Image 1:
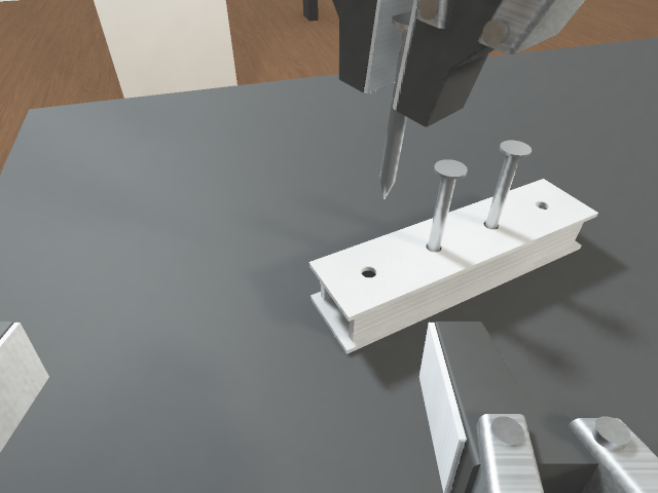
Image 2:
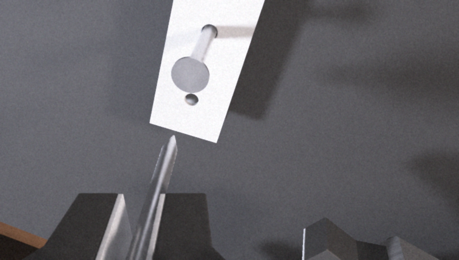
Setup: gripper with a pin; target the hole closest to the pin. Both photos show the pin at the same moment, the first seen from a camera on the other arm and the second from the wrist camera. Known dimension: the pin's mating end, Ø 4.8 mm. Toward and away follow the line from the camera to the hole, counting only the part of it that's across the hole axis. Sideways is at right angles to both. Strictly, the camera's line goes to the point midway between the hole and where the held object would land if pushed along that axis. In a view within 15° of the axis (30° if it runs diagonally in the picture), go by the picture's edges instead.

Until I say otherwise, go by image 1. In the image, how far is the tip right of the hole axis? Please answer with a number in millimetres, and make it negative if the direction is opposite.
2.7

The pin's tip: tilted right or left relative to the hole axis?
left

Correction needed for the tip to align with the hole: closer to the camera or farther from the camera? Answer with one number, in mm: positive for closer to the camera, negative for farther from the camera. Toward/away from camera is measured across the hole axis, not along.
2.9

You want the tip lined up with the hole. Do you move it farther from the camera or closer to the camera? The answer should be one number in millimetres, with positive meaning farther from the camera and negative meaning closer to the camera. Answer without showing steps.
-2.9

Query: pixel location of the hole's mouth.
(368, 271)

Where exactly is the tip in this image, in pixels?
(384, 198)

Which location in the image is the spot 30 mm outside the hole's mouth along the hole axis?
(375, 203)

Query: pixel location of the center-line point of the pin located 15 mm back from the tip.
(391, 157)

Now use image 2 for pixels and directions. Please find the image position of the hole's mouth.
(191, 100)

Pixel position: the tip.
(173, 136)

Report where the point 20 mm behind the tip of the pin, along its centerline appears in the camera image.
(161, 177)

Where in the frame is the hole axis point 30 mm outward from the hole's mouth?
(173, 145)

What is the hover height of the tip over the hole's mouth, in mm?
30.3

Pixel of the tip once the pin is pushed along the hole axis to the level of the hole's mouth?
(191, 91)

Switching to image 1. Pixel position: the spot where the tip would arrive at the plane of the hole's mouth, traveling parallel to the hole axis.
(376, 266)

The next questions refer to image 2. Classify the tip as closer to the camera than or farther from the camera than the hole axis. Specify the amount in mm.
3.8 mm closer

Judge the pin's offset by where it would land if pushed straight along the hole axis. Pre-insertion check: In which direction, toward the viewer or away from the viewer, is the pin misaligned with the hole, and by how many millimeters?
Toward the viewer, 3.8 mm
